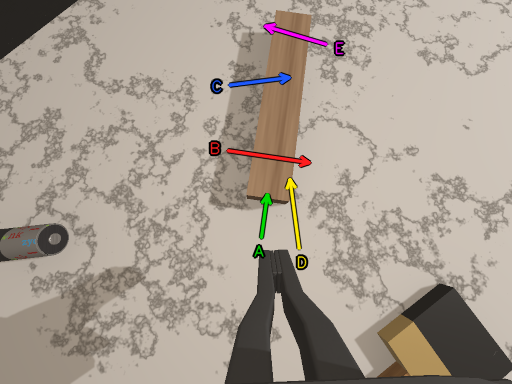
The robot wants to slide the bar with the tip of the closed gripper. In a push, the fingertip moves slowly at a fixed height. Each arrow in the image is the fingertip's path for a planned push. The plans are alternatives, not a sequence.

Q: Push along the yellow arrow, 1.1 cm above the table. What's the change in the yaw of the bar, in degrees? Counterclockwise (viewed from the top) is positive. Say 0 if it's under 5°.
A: 0

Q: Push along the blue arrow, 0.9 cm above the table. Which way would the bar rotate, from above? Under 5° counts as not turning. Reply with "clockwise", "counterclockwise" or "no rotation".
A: clockwise
